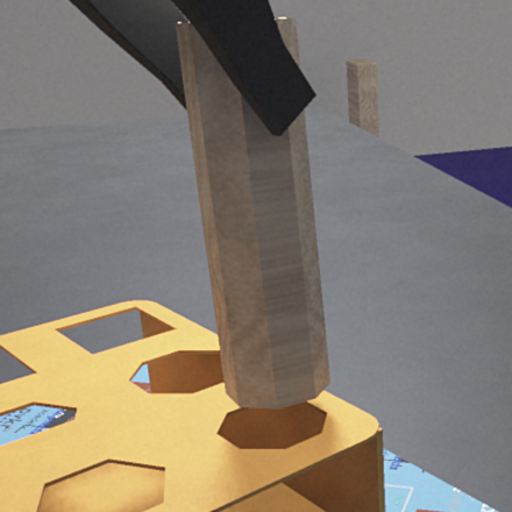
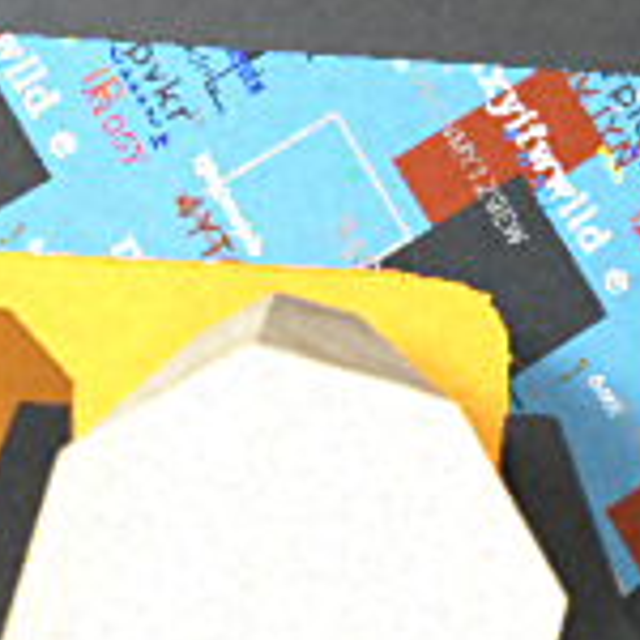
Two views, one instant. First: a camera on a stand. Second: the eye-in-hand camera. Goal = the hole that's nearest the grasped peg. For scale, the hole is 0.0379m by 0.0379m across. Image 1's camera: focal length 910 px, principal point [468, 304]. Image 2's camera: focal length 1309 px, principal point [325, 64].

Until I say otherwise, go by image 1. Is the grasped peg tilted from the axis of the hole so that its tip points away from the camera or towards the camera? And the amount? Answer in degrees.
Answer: 4 deg towards
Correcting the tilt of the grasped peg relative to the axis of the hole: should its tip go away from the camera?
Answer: yes
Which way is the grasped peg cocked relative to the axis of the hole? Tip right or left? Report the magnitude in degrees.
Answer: 2 deg right
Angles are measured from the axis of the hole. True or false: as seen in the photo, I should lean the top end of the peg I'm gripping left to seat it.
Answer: False
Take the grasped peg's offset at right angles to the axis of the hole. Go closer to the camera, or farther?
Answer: Closer.
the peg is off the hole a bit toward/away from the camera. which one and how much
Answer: away, 8.8 mm
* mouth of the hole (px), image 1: [273, 422]
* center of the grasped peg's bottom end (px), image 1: [278, 388]
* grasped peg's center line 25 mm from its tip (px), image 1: [271, 324]
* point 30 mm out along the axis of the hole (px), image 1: [266, 348]
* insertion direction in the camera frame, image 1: [0.00, 0.93, 0.37]
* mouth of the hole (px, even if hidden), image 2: [316, 443]
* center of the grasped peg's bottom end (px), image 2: [289, 406]
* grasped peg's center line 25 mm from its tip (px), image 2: [288, 426]
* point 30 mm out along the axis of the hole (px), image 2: [333, 475]
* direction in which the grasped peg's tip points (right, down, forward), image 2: [-0.02, 0.14, 0.99]
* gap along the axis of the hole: 9.6 mm
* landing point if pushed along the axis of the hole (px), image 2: [285, 399]
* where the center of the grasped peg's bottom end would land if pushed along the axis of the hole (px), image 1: [280, 410]
